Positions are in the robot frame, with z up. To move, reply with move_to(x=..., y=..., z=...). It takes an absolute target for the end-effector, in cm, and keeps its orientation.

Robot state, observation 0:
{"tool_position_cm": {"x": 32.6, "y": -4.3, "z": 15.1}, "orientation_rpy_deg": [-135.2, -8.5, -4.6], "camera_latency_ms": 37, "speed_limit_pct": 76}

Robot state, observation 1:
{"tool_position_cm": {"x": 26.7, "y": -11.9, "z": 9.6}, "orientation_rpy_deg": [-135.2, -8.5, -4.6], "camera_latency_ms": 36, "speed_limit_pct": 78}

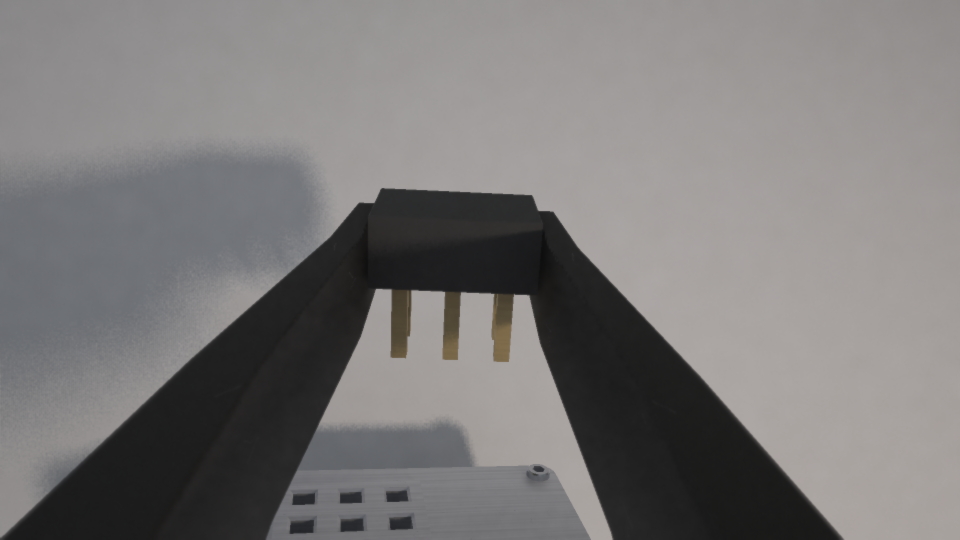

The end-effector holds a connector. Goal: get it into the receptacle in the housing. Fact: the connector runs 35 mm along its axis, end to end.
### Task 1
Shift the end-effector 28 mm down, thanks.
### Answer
move_to(x=26.7, y=-11.9, z=6.8)

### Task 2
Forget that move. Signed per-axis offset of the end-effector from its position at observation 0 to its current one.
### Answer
{"x": -5.9, "y": -7.6, "z": -5.5}

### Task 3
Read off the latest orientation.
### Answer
[-135.2, -8.5, -4.6]
